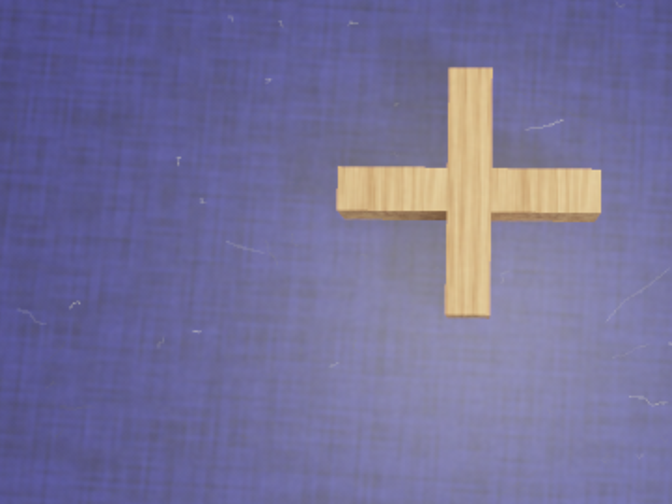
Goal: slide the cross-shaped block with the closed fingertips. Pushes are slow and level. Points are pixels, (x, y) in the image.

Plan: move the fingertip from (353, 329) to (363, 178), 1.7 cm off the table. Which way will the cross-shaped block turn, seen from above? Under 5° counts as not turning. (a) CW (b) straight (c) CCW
a
